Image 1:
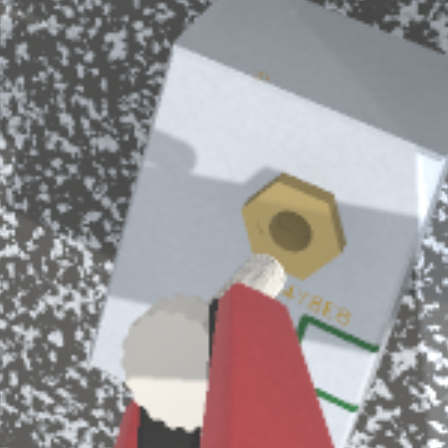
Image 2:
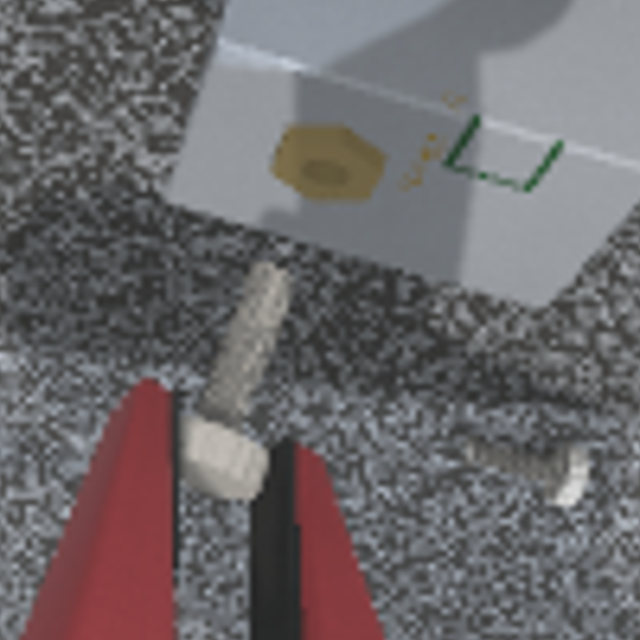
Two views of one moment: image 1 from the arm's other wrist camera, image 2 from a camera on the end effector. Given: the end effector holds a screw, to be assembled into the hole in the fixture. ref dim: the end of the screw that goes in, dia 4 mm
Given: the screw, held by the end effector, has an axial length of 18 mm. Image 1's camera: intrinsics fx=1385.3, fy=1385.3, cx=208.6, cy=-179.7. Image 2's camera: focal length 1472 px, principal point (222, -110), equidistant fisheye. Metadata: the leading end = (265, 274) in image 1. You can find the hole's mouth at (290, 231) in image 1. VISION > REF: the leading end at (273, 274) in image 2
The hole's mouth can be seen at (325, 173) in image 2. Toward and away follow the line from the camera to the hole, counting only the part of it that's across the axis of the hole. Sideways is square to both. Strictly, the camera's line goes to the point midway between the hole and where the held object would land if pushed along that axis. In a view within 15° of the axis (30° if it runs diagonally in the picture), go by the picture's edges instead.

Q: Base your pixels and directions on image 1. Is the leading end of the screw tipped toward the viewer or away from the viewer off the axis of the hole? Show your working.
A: Leading end at (265, 274)
10 mm back along its center line: (219, 323)
If it were straight, that would be at (227, 337)
The difference has a component of 7.2 px toward the viewer
At about 9.87 px/mm, that's 7.2 / 9.87 = 0.7 mm
Its tail end leans asin(0.7 / 10) = 4° that way, so its leading end points away from the viewer
Answer: Away
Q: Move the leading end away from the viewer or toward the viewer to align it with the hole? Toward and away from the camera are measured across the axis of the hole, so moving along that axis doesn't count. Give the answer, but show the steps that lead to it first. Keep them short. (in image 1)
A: Image 1: leading end at (265, 274), hole at (290, 231)
Image 2: leading end at (273, 274), hole at (325, 173)
Let g be the gap along the axis, d the offset away from image 1's camera, and s the offset to the right in image 1
s ≈ 0.0 mm
In image 1 it looks 4.3 mm out along the axis: 0.56 g + 0.83 d = 4.3
In image 2 it looks 9.2 mm out along the axis: 0.85 g + 0.17 d - 0.5 s = 9.2
Solving: g = 11.3 mm, d = -2.5 mm
Answer: Away
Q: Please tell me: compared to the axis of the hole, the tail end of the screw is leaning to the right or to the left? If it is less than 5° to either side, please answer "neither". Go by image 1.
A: Left
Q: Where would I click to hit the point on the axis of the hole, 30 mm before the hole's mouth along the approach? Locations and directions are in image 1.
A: (176, 424)
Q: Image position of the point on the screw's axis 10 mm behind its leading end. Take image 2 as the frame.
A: (233, 381)
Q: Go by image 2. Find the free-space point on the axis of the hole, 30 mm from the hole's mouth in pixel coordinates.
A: (251, 491)
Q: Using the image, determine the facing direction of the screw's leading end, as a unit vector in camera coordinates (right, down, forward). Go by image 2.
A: [0.33, -0.75, 0.58]
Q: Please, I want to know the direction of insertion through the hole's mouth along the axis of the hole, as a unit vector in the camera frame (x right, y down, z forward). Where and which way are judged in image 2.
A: [0.23, -0.72, 0.66]
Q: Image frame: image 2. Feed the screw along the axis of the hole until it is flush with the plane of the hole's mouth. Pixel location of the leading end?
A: (300, 163)
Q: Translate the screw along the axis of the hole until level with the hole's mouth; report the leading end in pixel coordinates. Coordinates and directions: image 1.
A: (301, 212)
